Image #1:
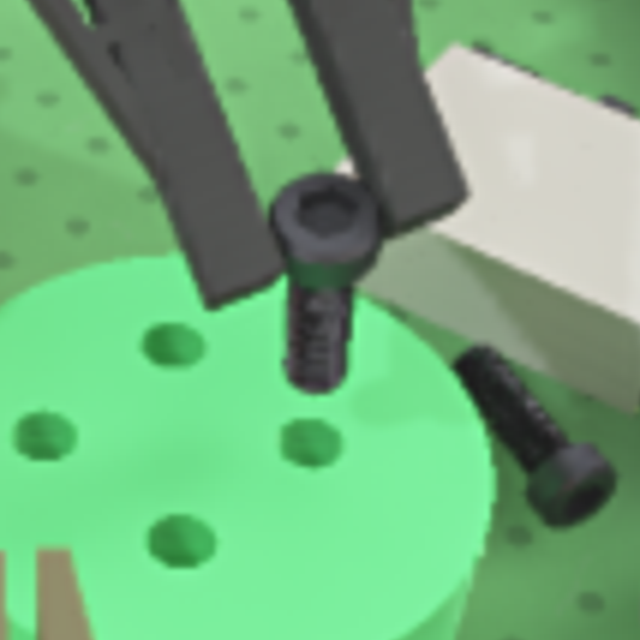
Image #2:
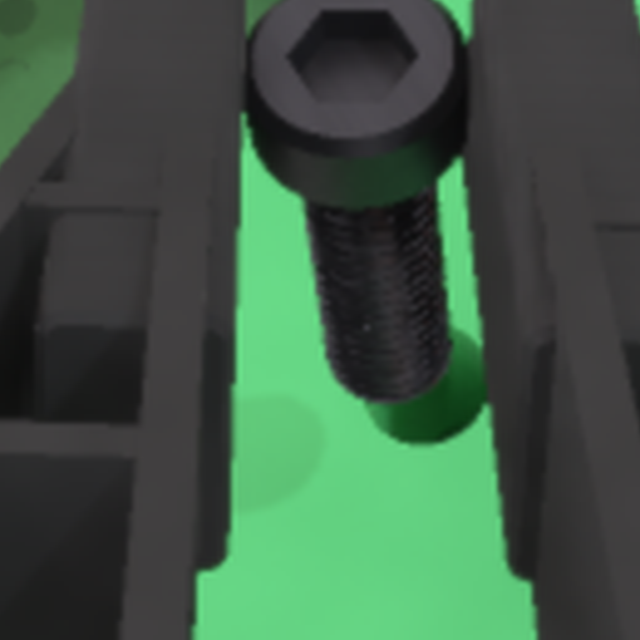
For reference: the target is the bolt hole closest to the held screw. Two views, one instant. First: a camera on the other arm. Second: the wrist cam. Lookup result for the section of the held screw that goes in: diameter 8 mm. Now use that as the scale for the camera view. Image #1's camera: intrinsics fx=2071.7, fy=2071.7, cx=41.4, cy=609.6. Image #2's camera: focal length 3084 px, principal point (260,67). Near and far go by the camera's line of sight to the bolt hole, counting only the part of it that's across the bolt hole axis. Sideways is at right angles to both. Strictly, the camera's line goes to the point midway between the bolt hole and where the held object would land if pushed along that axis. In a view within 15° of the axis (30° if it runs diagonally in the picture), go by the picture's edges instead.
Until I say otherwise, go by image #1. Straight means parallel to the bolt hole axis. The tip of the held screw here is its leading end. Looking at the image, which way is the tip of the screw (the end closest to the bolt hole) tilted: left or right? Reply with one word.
right
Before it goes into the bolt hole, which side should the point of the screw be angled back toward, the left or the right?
It should be angled back toward the left.
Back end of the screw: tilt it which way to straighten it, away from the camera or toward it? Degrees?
Away from the camera, 12°
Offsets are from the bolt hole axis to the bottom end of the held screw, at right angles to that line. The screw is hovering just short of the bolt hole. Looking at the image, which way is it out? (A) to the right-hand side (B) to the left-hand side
B
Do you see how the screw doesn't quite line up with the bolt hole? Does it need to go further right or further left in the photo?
It needs to go further right.
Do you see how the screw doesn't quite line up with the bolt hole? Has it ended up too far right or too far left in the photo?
It's ended up too far left.
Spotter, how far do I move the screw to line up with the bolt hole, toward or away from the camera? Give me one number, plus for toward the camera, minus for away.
+2 mm
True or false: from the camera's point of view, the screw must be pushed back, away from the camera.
False
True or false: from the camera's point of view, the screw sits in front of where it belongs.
False
